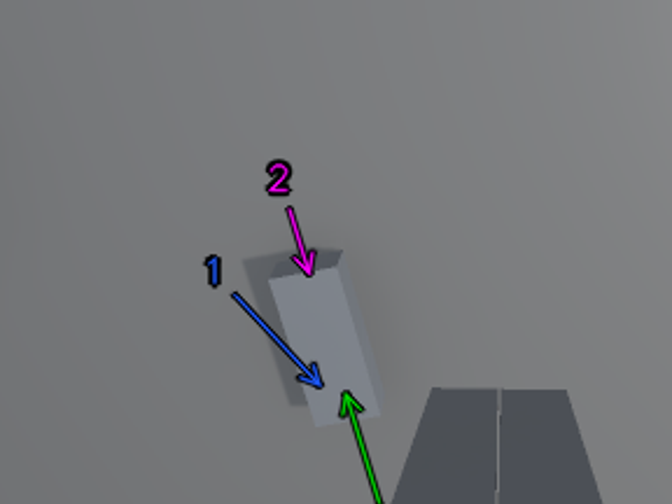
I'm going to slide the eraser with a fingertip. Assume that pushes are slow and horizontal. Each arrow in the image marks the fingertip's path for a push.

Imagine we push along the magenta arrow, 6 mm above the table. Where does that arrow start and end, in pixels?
From (289, 209) to (309, 272)

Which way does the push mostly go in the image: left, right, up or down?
down

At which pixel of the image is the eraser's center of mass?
(329, 339)

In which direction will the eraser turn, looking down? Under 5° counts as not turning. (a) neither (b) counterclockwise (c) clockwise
a
